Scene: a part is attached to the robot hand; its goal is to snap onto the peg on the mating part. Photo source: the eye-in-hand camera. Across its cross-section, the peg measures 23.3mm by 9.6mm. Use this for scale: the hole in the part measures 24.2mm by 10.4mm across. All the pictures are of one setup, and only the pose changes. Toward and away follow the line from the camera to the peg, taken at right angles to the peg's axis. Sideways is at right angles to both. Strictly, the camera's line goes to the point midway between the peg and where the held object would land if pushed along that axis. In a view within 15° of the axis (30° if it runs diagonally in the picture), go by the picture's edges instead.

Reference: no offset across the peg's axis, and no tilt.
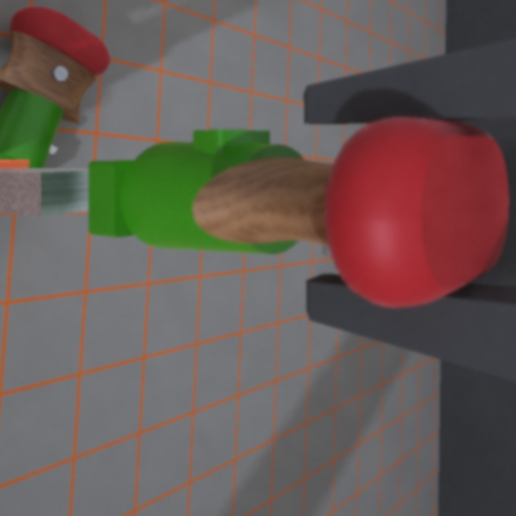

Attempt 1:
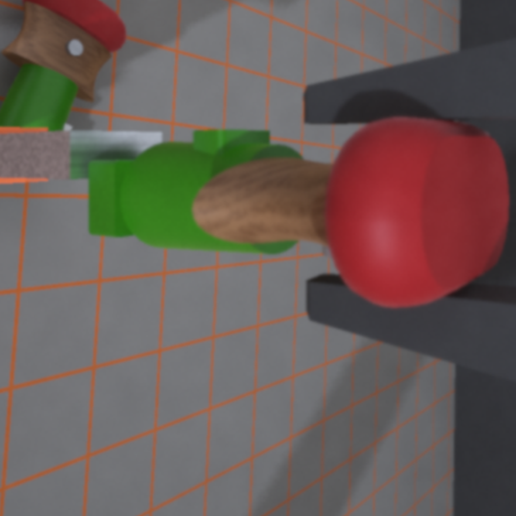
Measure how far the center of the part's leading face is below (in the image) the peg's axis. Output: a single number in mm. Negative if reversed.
8
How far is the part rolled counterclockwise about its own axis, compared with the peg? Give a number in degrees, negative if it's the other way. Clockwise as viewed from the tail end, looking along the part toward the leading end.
0
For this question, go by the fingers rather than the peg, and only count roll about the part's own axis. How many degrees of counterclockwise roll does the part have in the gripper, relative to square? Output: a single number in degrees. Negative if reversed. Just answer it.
0
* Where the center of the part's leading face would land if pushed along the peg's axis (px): (143, 193)
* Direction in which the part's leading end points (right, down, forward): [-0.84, 0.02, 0.54]
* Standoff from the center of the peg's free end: 1 mm

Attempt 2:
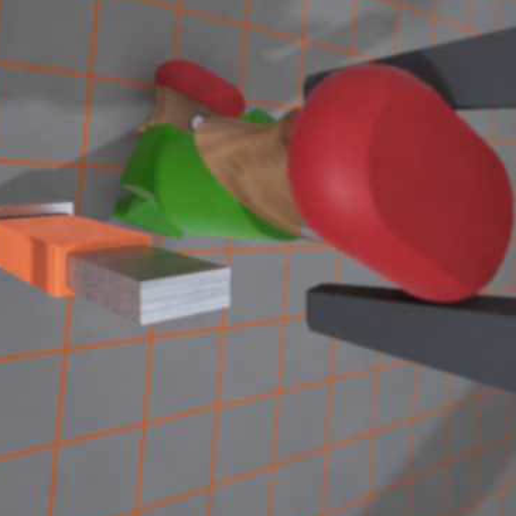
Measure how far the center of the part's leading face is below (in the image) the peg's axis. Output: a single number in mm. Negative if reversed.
-25
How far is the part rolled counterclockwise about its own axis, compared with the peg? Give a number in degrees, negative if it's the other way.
-29
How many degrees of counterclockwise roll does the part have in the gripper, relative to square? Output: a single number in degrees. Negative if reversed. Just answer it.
-29
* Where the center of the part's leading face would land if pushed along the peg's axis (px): (181, 182)
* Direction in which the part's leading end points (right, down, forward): [-0.70, 0.04, 0.72]
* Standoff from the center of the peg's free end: 1 mm

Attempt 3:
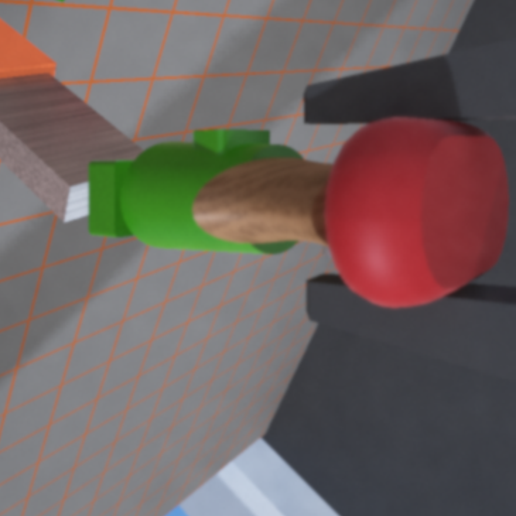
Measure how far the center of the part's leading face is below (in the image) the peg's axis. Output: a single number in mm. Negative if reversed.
-4
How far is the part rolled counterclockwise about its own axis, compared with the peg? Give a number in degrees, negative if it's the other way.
-12
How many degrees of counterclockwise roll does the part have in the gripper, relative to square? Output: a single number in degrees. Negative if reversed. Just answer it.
0
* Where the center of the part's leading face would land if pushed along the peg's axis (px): (118, 170)
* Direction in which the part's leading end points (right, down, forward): [-0.84, 0.02, 0.54]
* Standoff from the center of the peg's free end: 9 mm

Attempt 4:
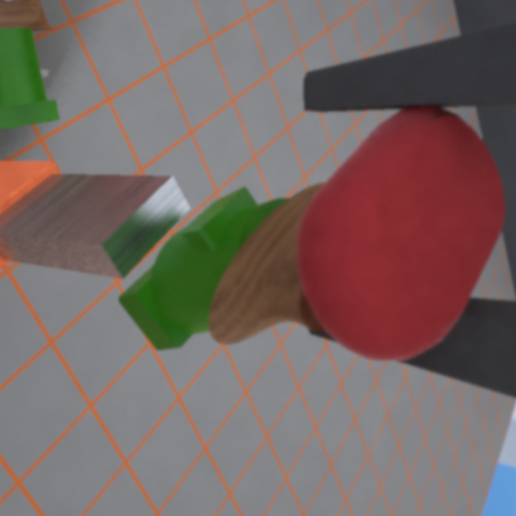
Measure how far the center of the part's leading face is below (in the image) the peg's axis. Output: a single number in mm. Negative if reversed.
11
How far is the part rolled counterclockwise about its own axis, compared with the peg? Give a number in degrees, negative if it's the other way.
-5
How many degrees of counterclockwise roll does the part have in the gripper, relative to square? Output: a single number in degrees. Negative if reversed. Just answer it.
31
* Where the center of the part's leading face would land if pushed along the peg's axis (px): (173, 280)
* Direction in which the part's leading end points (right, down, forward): [-0.69, 0.30, 0.66]
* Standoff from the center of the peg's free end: 3 mm

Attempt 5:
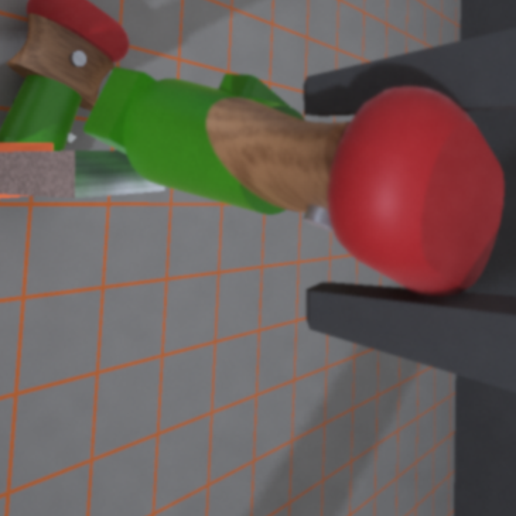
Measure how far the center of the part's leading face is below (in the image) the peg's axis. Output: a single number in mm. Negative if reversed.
-10
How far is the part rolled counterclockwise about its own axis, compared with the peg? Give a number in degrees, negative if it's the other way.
-23
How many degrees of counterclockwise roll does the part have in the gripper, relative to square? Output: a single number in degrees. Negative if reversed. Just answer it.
-23
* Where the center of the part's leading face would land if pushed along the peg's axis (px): (134, 126)
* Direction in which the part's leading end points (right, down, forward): [-0.83, -0.18, 0.53]
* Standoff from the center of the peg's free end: 4 mm

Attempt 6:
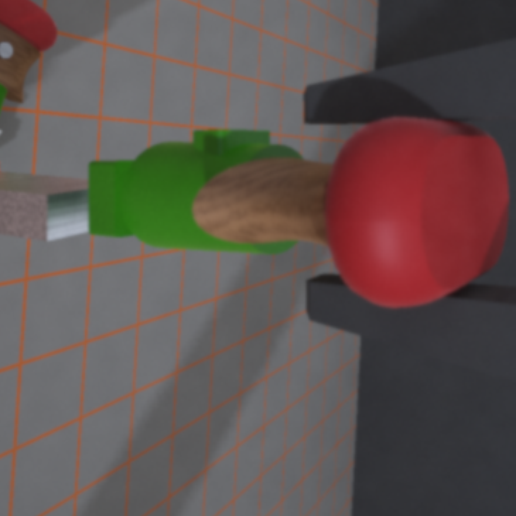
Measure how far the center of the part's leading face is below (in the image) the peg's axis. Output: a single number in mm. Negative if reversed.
-5
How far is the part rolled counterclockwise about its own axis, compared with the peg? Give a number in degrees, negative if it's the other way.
-3
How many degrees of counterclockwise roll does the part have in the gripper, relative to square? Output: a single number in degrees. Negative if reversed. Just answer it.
0
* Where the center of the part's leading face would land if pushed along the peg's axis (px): (101, 189)
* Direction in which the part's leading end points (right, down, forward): [-0.84, 0.02, 0.54]
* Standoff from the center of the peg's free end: 12 mm
